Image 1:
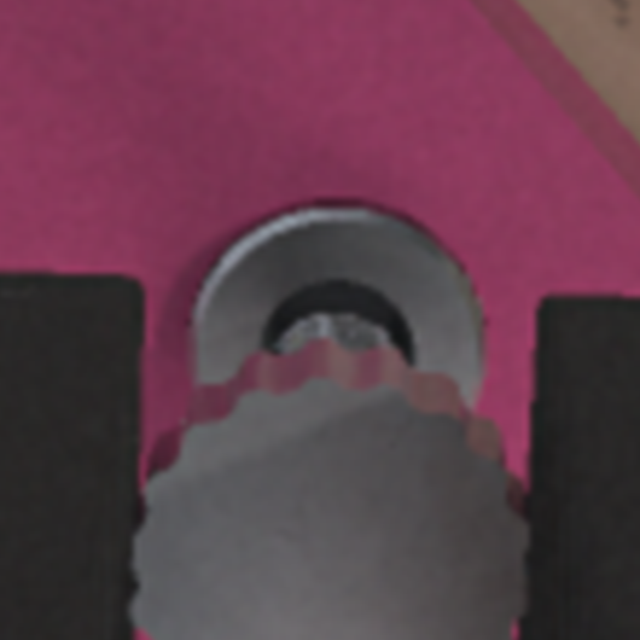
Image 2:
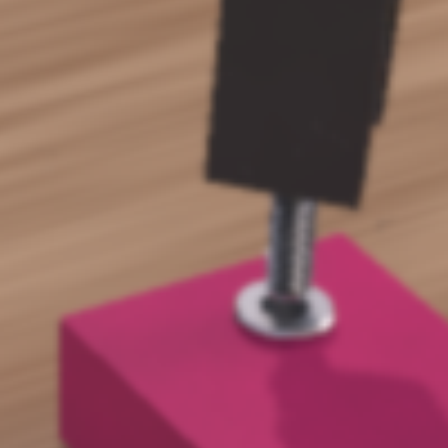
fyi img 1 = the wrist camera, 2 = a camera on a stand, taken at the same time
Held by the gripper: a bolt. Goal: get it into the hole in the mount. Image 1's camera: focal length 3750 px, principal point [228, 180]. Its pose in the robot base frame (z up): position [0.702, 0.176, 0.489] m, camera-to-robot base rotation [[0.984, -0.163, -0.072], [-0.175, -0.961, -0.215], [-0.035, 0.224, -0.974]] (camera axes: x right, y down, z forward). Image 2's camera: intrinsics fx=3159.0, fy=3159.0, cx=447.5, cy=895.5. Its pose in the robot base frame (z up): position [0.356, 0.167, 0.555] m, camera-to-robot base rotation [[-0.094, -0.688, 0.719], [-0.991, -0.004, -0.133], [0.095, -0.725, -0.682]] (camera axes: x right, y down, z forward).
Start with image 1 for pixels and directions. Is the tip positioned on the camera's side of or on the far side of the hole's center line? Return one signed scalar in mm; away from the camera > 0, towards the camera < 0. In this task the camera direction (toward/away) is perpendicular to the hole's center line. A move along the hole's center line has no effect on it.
0
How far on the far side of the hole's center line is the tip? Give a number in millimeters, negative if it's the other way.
0
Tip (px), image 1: [334, 379]
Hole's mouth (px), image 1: [337, 355]
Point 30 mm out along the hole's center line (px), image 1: [331, 590]
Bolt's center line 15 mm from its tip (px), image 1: [332, 488]
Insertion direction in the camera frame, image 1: [0.03, -0.22, 0.97]
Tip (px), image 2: [288, 288]
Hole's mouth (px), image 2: [284, 305]
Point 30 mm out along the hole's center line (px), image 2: [299, 91]
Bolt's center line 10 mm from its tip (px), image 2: [293, 218]
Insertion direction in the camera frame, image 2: [-0.10, 0.73, 0.68]
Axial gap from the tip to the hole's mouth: 3 mm
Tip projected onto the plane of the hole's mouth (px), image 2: [287, 306]
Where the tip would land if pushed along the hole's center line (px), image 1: [335, 362]
